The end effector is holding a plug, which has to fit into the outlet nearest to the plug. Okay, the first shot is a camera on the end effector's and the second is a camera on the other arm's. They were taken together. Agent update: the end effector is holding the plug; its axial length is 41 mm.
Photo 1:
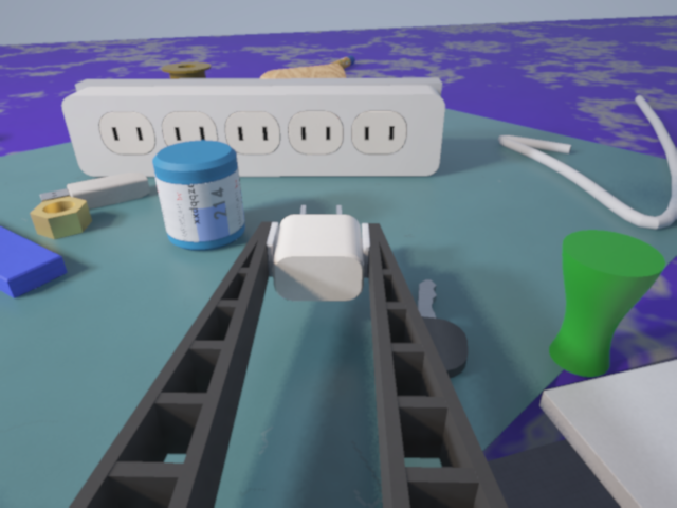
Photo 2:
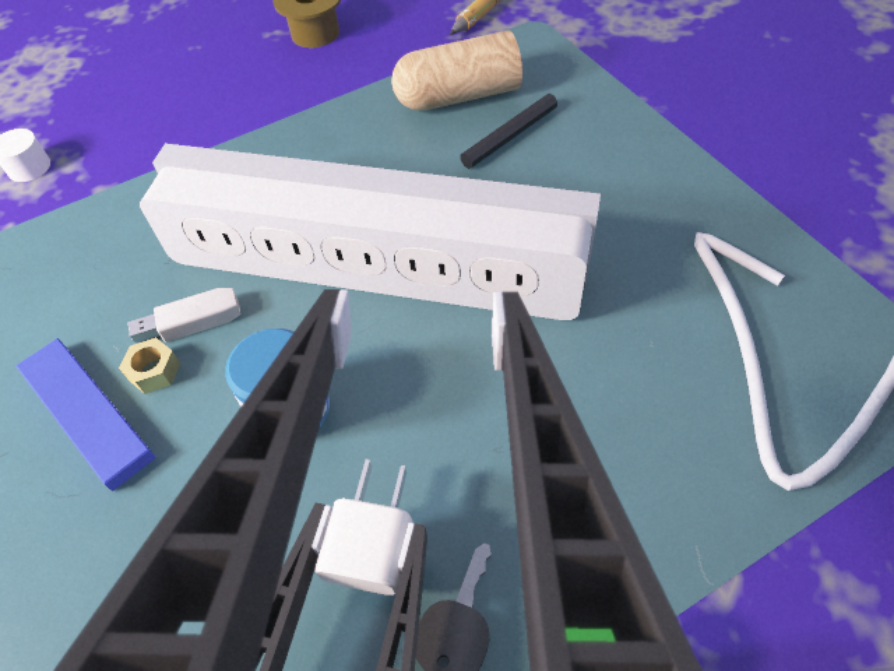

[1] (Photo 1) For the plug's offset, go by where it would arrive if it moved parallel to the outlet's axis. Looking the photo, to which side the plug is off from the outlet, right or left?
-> Right

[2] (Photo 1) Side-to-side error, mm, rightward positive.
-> 7.2 mm

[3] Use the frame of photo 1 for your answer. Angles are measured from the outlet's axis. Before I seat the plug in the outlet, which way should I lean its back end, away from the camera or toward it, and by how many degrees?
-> Toward the camera, by 2 degrees.

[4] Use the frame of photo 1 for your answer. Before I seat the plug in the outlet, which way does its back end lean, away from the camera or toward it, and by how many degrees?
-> Away from the camera, by 2 degrees.

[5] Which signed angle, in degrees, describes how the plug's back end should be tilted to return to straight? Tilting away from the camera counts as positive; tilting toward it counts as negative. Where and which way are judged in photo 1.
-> -2°

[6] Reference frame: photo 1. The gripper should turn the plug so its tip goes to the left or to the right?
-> So the tip goes to the right.
